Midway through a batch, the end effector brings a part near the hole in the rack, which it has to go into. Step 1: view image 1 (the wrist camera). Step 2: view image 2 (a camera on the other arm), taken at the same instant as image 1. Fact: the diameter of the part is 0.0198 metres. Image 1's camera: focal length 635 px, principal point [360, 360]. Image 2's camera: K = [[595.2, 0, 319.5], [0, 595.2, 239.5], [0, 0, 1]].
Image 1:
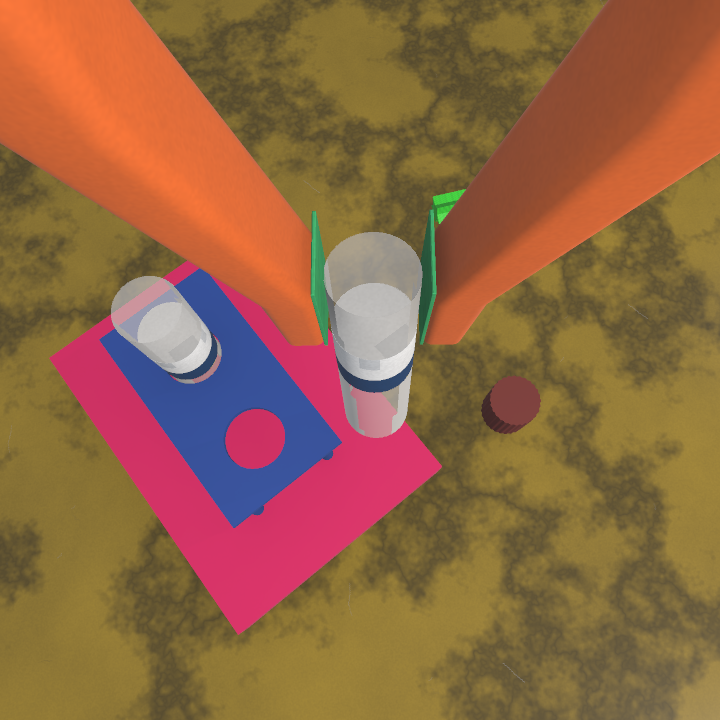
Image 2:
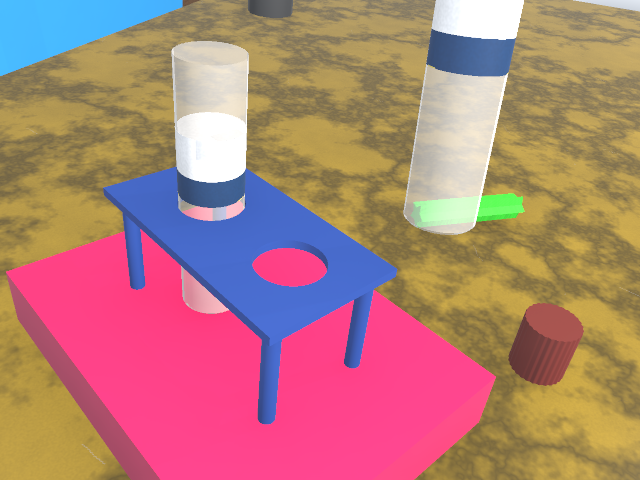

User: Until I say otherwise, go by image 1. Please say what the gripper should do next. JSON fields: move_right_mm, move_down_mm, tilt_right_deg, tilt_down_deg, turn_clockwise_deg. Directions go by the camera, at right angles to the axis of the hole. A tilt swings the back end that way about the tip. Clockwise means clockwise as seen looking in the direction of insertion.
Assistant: {"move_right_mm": -40.7, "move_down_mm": 7.5, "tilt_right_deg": 1, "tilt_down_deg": 8, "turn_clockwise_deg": 0}
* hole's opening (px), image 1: [254, 437]
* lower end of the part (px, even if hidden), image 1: [376, 408]
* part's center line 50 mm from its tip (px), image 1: [374, 342]
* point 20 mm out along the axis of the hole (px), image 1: [242, 427]
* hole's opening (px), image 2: [290, 262]
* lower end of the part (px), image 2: [438, 220]
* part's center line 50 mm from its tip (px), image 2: [473, 31]
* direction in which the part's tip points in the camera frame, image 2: [-0.08, 0.89, 0.45]
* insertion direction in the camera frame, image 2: [-0.10, 0.82, 0.56]
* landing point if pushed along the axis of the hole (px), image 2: [430, 251]
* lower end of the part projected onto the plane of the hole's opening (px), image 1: [376, 415]
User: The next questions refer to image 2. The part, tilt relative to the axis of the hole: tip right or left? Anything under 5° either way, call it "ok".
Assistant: ok
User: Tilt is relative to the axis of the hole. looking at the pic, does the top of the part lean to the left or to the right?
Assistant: left
